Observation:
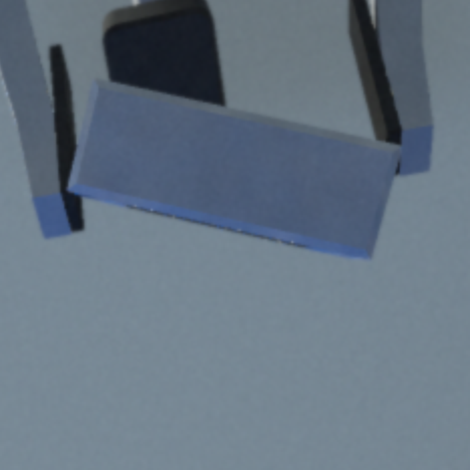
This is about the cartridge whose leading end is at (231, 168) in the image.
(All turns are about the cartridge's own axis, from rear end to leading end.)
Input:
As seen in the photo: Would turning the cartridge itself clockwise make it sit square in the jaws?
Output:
no
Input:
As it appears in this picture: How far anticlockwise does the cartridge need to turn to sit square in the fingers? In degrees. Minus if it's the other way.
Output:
23
